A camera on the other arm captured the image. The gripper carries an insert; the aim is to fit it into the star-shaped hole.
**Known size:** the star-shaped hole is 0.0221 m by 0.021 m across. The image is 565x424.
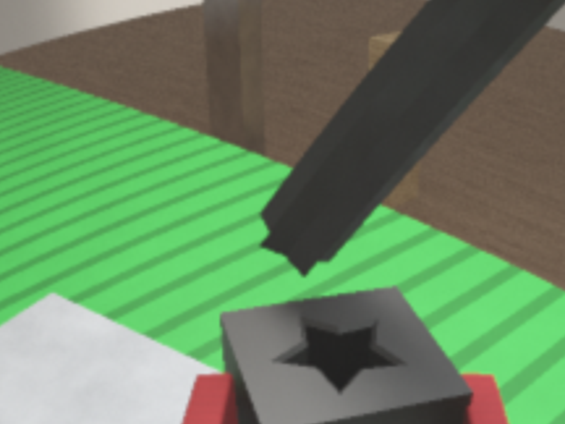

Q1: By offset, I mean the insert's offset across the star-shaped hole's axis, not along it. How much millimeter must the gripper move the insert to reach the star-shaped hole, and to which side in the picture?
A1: 10.4 mm to the right

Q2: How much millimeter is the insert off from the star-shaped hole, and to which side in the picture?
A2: 10.4 mm to the left

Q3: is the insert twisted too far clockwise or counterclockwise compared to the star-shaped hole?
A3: counterclockwise

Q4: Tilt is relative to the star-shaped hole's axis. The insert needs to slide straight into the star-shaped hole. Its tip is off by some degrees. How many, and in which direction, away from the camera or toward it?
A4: 7 degrees, away from the camera.

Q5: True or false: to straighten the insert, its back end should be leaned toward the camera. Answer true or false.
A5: false

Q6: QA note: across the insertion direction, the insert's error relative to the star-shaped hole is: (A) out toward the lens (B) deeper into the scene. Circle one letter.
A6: B

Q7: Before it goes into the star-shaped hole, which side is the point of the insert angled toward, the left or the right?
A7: It's angled toward the left.
